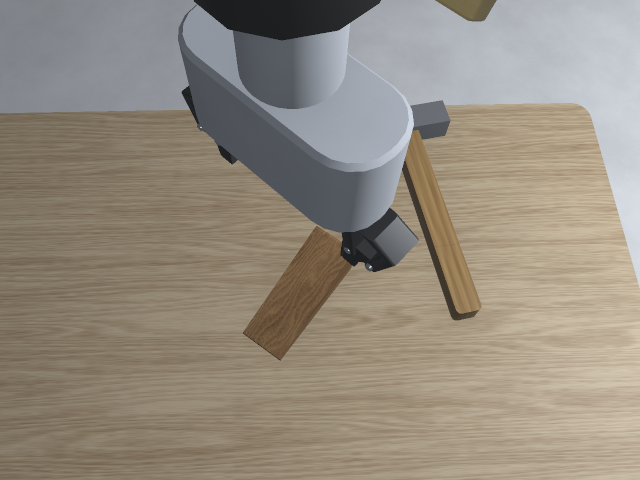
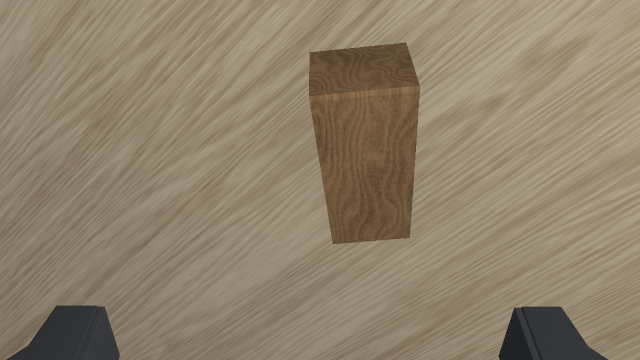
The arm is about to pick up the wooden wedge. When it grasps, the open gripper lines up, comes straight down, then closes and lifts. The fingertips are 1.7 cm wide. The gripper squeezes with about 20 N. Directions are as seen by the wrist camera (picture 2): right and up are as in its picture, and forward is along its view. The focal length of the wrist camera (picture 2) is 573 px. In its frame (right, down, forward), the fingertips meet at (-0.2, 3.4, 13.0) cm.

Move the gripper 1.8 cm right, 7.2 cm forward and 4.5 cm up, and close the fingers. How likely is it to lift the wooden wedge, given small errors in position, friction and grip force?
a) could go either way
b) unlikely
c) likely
c

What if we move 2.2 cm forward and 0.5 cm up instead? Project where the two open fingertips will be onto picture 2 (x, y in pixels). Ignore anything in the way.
(142, 291) and (479, 292)

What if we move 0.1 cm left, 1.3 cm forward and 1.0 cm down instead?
(127, 355) and (483, 355)
